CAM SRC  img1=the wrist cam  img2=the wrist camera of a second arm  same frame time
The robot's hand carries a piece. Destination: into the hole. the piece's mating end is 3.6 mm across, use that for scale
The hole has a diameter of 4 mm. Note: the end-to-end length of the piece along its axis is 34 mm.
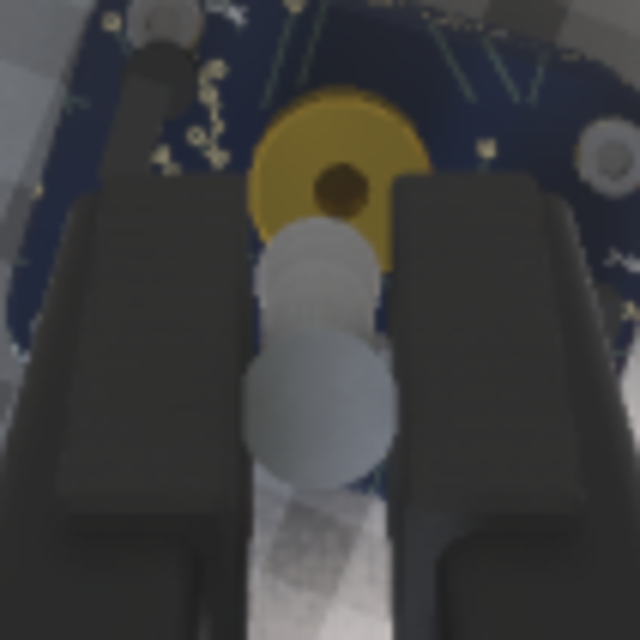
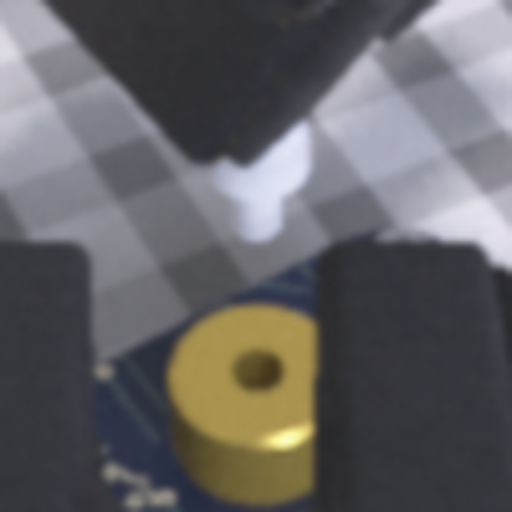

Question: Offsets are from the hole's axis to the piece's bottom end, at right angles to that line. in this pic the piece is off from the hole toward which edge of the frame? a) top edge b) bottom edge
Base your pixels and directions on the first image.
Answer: b

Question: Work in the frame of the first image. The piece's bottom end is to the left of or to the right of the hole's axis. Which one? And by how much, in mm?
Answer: Left, 1.6 mm

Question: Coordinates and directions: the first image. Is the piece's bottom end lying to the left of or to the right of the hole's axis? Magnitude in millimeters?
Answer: Left, 1.6 mm
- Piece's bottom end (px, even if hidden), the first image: (318, 260)
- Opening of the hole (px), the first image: (341, 191)
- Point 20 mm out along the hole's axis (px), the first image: (345, 247)
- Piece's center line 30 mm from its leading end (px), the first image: (318, 386)
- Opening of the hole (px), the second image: (257, 370)
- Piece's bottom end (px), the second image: (255, 221)
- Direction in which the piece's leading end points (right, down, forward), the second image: [0.01, 0.80, 0.60]
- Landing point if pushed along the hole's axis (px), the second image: (255, 392)
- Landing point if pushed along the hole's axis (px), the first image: (318, 208)
